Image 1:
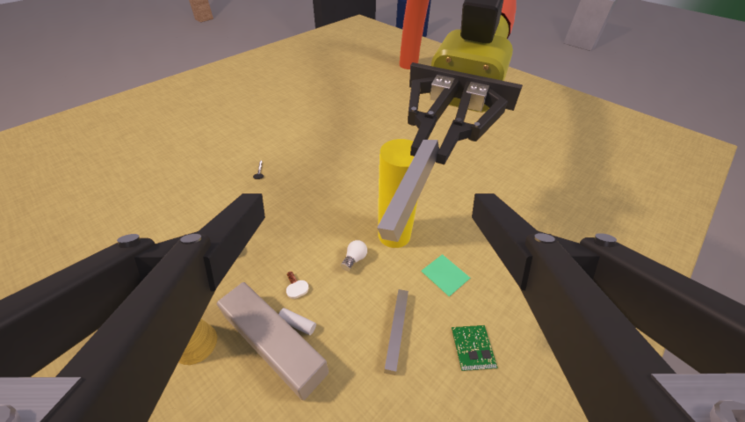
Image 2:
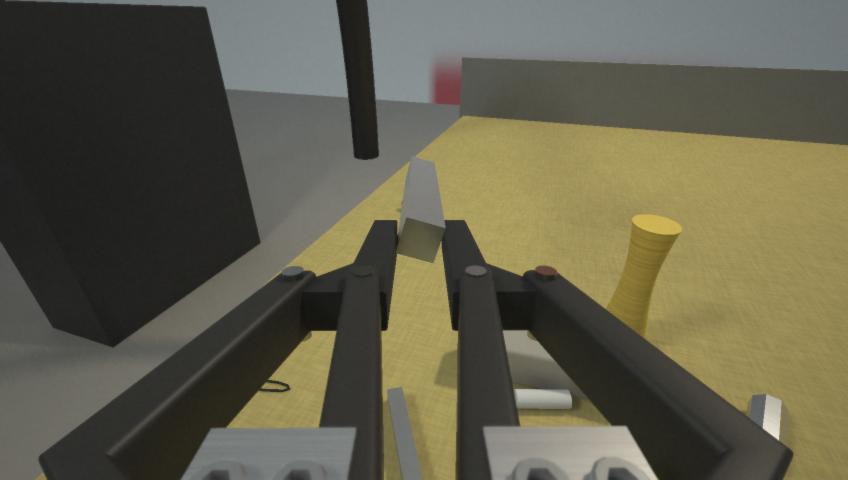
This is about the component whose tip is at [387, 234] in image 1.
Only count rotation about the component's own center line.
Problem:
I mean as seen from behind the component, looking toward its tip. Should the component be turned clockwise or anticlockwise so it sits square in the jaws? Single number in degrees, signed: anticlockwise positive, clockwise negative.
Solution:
17
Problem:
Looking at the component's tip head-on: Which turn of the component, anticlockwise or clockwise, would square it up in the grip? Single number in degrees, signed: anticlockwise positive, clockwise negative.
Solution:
-17
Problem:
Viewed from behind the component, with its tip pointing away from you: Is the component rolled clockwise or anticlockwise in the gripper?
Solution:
Clockwise
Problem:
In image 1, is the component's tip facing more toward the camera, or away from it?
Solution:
Toward
